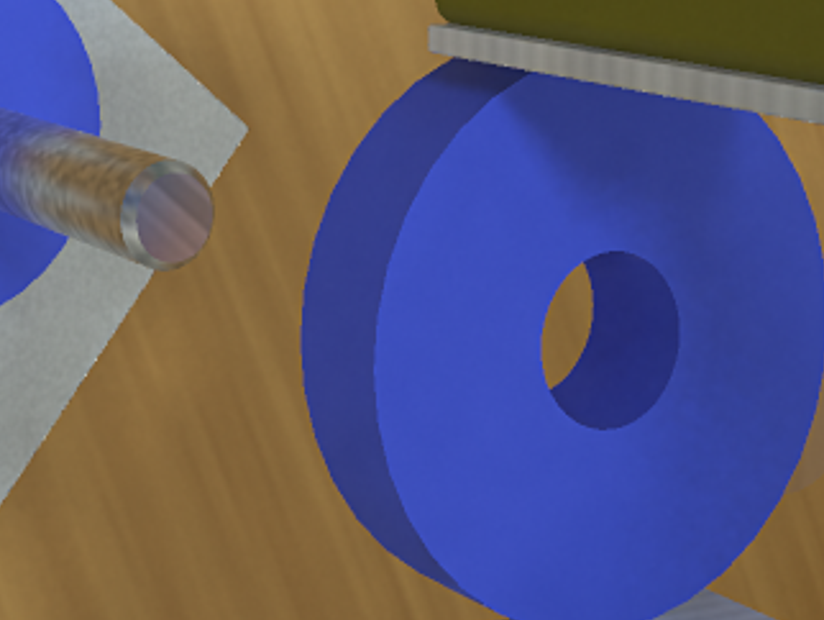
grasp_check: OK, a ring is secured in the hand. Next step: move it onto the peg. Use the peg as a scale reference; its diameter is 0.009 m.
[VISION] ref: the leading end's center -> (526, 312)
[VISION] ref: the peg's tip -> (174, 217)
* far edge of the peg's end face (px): (210, 229)
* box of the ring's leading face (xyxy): [298, 35, 736, 590]
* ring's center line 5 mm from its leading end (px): (585, 332)
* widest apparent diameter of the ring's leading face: 558 px
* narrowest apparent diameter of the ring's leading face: 432 px
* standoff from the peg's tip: 3.2 cm
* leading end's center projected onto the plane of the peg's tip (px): (227, 214)
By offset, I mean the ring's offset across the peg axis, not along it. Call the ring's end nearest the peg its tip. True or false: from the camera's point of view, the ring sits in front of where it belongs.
False
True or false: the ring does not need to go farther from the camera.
True
